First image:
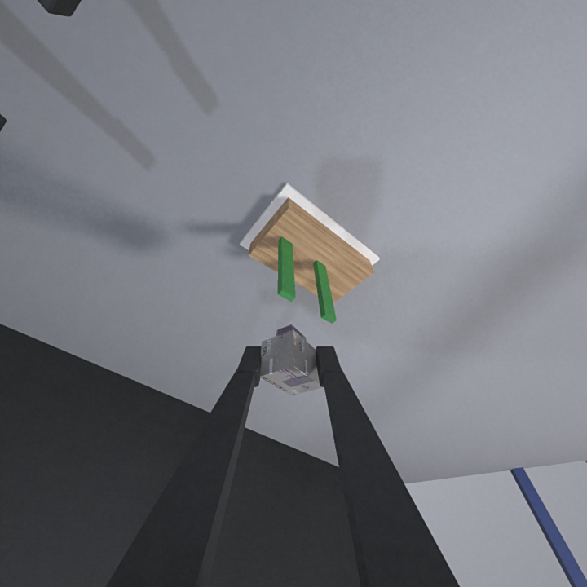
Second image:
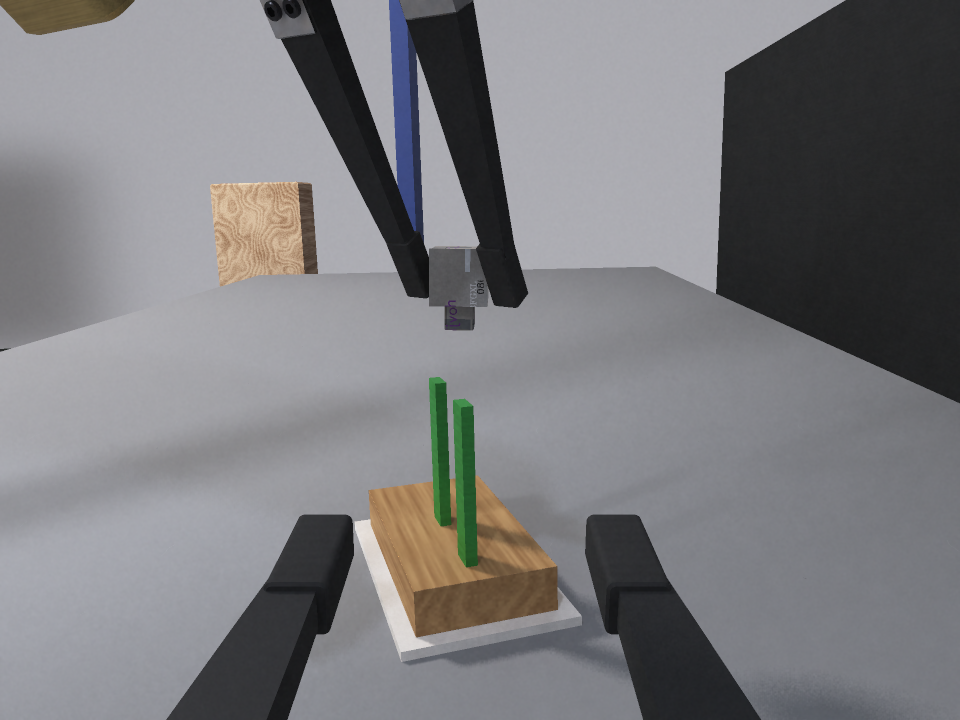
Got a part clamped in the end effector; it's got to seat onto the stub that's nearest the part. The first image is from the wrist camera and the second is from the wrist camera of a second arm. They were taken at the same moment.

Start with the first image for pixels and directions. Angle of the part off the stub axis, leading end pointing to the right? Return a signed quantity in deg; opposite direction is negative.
+0.8

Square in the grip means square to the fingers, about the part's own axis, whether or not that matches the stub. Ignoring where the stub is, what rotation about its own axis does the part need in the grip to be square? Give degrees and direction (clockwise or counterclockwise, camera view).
31.9° clockwise

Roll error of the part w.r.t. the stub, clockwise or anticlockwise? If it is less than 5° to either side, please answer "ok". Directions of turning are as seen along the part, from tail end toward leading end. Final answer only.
clockwise

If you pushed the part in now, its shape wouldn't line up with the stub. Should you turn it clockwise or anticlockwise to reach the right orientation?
Turn it anticlockwise.

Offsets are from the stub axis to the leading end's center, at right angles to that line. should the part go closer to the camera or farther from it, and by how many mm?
closer to the camera, 3 mm

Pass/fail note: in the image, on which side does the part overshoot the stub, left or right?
Right

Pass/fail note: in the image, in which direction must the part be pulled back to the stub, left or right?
Left

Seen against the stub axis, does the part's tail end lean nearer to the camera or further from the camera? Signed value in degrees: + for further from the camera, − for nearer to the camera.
+2.4
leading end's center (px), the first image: [291, 333]
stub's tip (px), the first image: [286, 296]
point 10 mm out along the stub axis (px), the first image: [287, 307]
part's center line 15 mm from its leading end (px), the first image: [292, 356]
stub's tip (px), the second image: [462, 402]
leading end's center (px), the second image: [460, 327]
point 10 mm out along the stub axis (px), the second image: [462, 377]
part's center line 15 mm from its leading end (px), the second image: [460, 287]
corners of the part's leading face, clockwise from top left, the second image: [447, 323], [474, 324], [473, 330], [444, 330]
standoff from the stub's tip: 28 mm
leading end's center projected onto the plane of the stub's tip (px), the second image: [462, 400]
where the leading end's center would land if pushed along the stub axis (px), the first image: [290, 299]

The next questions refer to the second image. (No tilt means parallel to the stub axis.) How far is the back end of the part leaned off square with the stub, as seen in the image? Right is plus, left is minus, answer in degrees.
2.0°

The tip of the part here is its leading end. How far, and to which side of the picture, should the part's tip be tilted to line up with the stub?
2.0° to the right

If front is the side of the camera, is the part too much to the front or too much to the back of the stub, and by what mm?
Too much to the back, 4 mm.

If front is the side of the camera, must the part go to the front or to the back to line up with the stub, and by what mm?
To the front, 4 mm.
